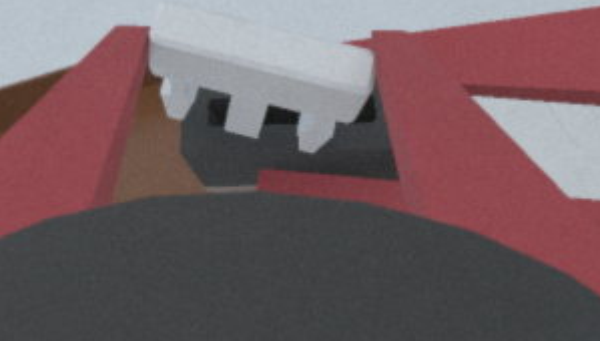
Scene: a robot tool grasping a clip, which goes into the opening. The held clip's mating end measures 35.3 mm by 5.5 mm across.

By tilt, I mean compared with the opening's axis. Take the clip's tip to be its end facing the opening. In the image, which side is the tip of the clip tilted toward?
Left

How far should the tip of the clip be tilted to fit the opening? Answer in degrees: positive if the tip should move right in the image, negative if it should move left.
+11.9°

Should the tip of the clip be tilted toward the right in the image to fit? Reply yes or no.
yes

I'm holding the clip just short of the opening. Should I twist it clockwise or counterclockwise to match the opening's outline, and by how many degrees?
Counterclockwise, 11.8 degrees.

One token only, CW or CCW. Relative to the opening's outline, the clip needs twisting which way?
CCW

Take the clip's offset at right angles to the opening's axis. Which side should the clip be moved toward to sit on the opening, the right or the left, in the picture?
right

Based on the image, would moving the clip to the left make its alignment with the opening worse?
Yes

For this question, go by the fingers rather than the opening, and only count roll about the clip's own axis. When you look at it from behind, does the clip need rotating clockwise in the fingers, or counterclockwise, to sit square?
counterclockwise

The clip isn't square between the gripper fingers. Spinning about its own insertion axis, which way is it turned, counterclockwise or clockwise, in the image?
clockwise

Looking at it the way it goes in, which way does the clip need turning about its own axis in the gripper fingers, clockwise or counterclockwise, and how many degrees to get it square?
11.8° counterclockwise

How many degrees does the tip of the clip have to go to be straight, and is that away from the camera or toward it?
5.7°, toward the camera
